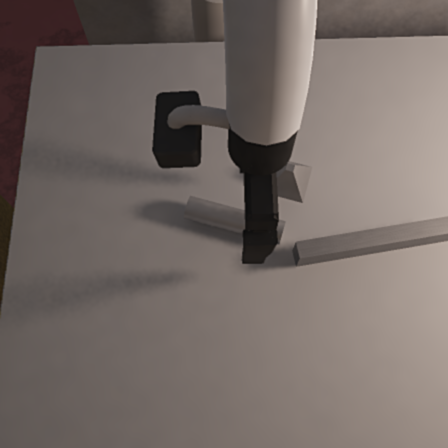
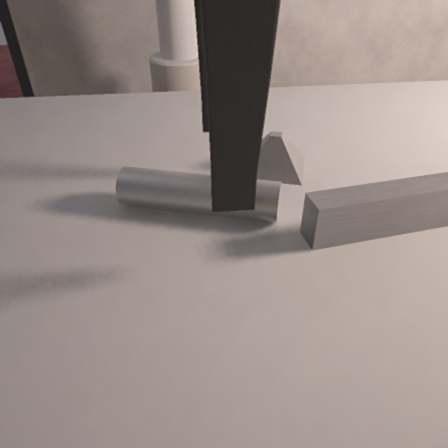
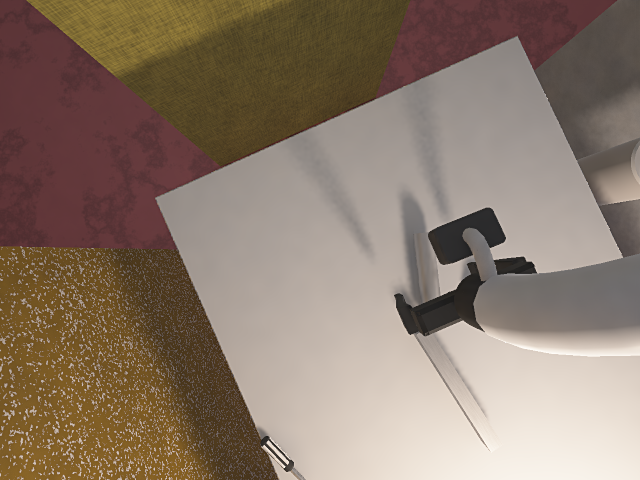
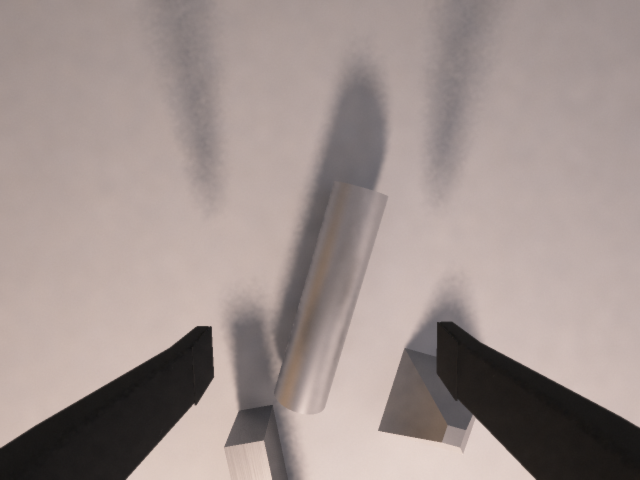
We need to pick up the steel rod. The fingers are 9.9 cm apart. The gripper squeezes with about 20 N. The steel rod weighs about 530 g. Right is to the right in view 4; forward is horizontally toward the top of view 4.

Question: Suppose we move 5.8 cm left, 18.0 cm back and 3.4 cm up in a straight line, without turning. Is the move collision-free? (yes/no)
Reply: yes
